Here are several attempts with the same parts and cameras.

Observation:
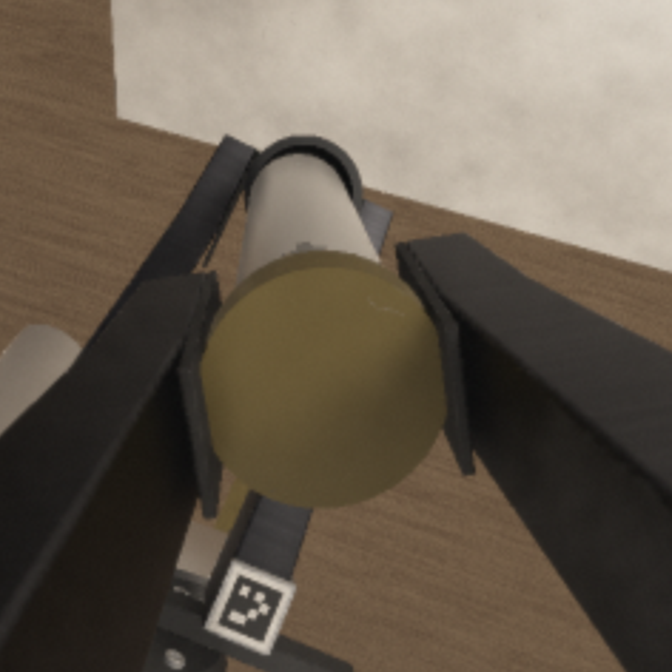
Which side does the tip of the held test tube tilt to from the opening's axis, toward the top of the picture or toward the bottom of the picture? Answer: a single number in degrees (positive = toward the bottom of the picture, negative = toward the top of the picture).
-8
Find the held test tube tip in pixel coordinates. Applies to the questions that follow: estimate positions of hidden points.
(297, 201)
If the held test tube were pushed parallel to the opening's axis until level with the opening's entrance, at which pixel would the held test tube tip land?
(297, 199)

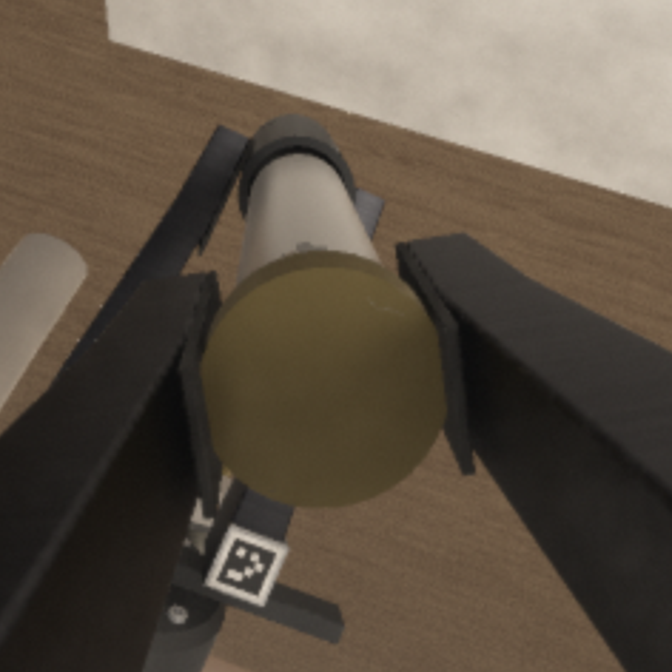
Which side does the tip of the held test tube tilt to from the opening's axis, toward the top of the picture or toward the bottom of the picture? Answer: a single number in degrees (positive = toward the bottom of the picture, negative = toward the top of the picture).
0
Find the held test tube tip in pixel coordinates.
(297, 201)
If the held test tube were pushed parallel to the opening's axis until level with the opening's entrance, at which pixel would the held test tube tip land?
(297, 194)
